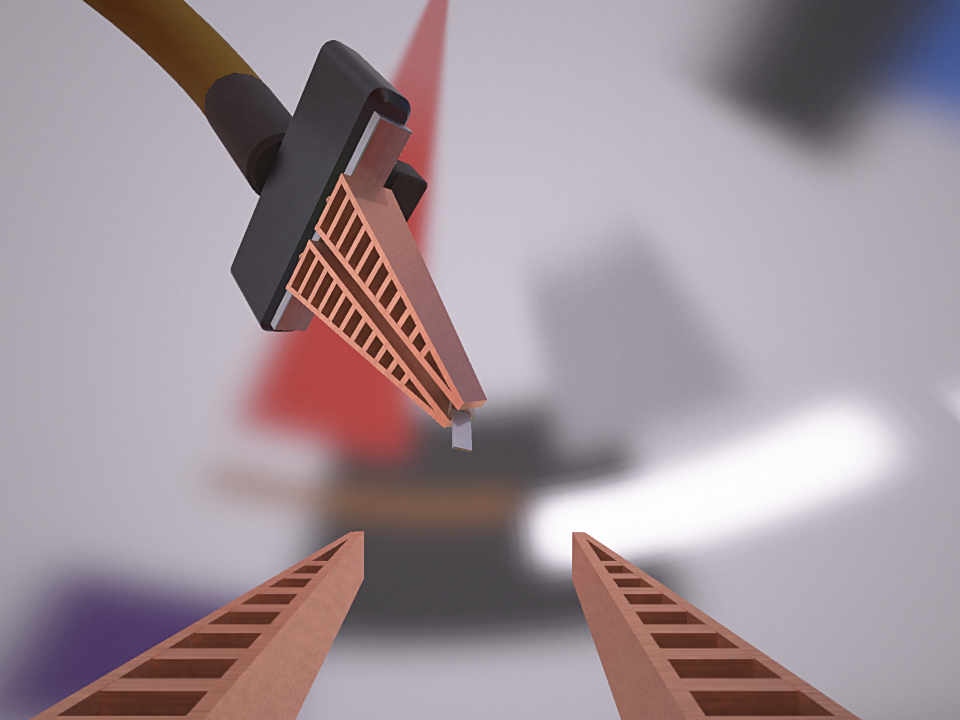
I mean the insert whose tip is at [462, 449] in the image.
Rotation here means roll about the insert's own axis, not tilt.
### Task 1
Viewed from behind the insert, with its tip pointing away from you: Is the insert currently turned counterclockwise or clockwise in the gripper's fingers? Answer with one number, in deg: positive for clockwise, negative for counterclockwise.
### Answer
11
